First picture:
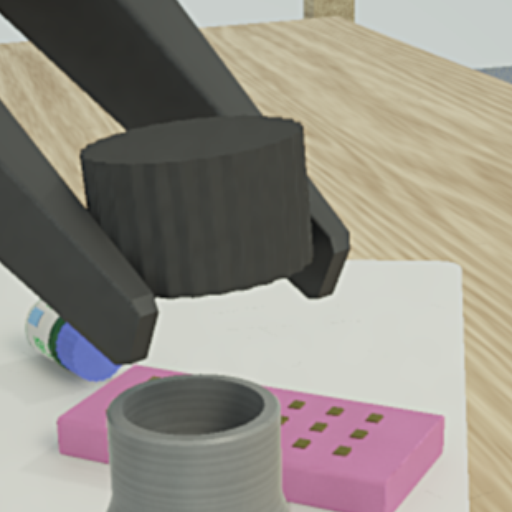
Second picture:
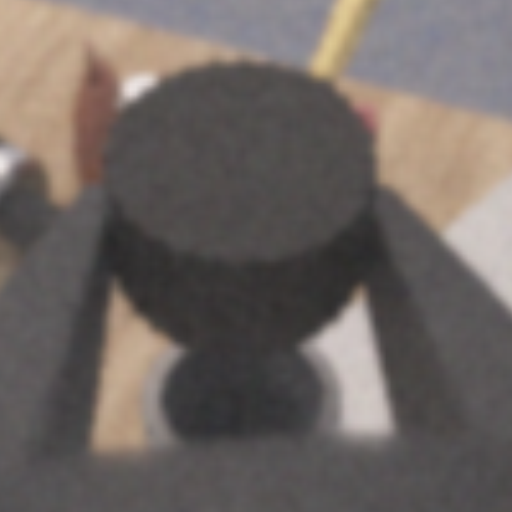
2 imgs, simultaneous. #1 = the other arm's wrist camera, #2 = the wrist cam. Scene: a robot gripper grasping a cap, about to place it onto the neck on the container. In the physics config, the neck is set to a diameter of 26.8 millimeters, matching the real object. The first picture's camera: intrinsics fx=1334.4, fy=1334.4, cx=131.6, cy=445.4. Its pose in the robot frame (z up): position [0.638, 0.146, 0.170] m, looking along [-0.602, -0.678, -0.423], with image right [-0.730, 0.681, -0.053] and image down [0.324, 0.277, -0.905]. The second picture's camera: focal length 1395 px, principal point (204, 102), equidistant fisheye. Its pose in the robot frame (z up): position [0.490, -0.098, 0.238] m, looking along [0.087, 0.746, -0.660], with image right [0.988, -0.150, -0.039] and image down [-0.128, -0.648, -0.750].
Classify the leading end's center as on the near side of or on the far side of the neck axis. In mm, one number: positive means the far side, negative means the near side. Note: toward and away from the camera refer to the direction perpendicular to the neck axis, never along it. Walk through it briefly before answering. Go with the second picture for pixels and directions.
The second picture: leading end at (238, 254), neck at (241, 395)
The first picture: leading end at (204, 265), neck at (193, 405)
Let g be the gap along the axis, d the offset away from the second picture's camera, and s the offset to the right in the second picture
s ≈ 0.1 mm
In the second picture it looks 17.2 mm out along the axis: 0.6 g + 0.8 d = 17.2
In the first picture it looks 20.0 mm out along the axis: 0.92 g - 0.32 d - 0.24 s = 20.0
Solving: g = 23.2 mm, d = 4.1 mm
Final answer: 4.1
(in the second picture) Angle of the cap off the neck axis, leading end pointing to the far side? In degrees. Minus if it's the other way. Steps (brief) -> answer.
If it were straight, the cap would be seen about 42° from end-on
It's seen about 38° from end-on
Its back end leans 42 - 38 = 4° to the near side, so its leading end points to the far side
Final answer: 4
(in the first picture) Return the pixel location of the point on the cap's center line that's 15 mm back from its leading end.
(193, 161)
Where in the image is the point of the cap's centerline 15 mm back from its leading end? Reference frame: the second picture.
(240, 172)
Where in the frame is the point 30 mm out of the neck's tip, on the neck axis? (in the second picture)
(236, 241)
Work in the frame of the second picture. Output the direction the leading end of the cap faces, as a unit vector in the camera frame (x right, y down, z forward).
[0.00, 0.70, 0.71]
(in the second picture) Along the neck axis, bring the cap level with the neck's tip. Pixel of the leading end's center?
(242, 371)
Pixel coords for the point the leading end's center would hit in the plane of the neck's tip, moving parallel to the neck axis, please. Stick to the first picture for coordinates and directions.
(208, 413)
